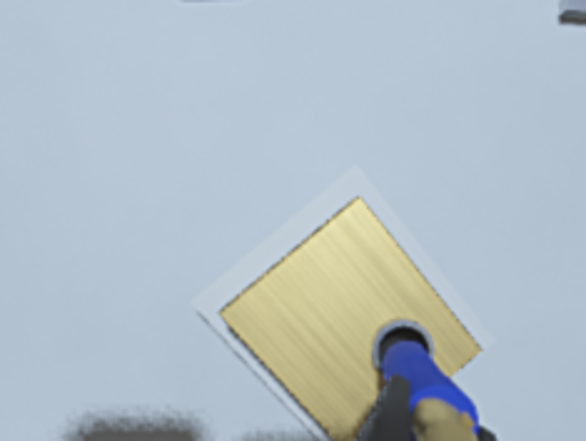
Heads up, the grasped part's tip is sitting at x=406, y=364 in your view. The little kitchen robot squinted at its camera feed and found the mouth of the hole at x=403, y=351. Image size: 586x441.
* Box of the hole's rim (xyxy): [377, 325, 429, 377]
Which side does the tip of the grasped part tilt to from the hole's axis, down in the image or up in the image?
Up
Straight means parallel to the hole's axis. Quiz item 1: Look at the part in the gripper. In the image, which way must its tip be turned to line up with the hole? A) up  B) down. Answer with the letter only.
B
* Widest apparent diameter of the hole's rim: 53 px
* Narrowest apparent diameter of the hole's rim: 51 px
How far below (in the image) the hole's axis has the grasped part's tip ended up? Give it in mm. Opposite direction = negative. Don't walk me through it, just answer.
1
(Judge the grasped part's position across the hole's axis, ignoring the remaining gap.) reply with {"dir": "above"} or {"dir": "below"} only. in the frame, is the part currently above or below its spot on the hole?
{"dir": "below"}
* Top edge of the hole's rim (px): x=403, y=325
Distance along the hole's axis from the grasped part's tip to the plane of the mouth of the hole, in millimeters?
Hard to tell when looking along the axis: roughly 4 to 26 mm. A side view would help.
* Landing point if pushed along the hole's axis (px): x=400, y=356
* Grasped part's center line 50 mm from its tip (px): x=437, y=420
